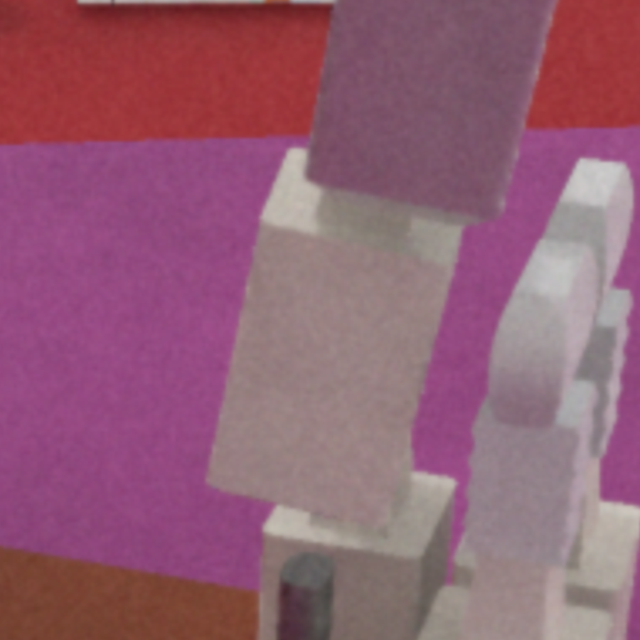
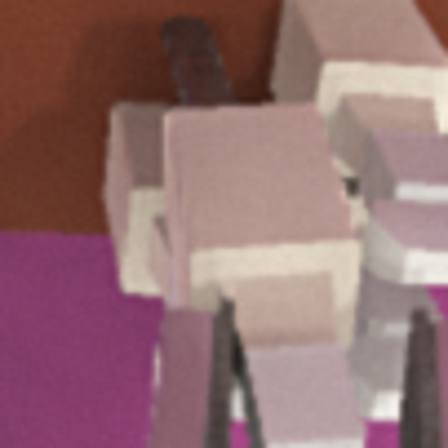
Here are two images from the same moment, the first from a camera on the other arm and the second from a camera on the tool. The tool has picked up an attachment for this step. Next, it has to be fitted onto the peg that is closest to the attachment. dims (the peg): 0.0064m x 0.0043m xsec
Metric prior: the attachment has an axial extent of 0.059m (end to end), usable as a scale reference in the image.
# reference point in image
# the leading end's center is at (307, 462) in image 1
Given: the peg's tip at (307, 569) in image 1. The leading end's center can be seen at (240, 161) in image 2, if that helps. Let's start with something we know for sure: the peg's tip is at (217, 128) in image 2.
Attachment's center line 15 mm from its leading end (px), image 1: (344, 305)
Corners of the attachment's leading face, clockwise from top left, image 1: (236, 398), (404, 438), (384, 532), (203, 488)
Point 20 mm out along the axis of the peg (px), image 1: (319, 359)
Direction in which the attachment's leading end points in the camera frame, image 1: [-0.16, 0.83, 0.54]
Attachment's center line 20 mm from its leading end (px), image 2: (267, 276)
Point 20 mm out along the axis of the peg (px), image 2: (245, 211)
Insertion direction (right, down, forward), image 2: [-0.21, -0.60, 0.77]
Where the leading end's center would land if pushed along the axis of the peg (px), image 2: (227, 122)
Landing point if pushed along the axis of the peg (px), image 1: (301, 562)
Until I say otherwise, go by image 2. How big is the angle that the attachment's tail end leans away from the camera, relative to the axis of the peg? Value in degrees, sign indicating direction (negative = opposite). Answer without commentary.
8.4
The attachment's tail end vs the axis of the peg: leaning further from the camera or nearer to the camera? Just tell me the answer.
Further
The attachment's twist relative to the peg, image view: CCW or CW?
CCW
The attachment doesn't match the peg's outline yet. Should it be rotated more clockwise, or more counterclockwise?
It should be rotated more clockwise.
